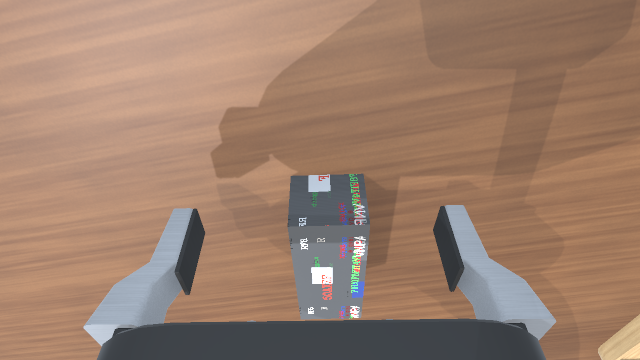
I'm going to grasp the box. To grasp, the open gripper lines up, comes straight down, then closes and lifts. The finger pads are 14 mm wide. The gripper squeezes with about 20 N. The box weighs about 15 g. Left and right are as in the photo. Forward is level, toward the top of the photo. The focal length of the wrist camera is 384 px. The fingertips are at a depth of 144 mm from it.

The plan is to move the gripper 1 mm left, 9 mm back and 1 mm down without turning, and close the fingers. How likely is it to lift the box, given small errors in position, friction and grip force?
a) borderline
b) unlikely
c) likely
c

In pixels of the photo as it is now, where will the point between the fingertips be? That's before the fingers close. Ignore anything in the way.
(317, 233)

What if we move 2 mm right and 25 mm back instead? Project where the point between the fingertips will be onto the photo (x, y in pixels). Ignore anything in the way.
(323, 257)

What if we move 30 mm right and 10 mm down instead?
(394, 198)
